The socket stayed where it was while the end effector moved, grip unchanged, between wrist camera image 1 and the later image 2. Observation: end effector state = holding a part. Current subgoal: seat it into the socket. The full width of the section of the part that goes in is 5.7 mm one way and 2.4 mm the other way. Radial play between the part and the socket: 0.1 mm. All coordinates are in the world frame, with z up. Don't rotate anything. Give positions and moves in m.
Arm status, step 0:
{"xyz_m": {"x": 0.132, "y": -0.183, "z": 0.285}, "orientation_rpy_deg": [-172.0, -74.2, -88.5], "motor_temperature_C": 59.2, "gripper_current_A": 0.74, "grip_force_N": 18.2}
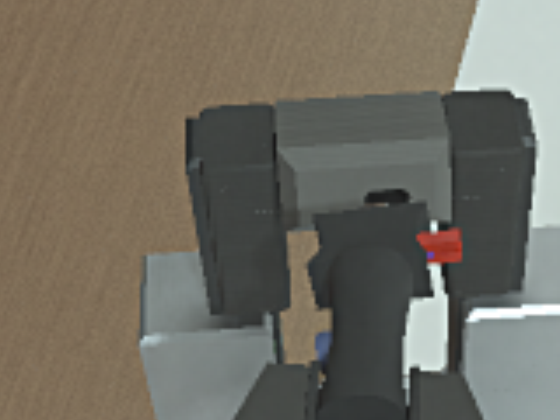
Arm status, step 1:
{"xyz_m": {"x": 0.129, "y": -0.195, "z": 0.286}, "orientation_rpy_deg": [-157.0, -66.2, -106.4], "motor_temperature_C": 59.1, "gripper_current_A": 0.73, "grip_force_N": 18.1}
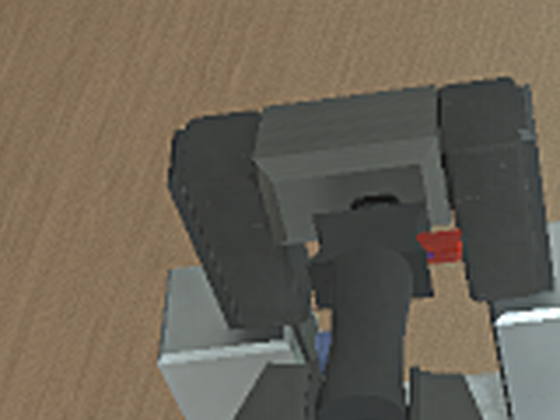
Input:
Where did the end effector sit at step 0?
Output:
{"x": 0.132, "y": -0.183, "z": 0.285}
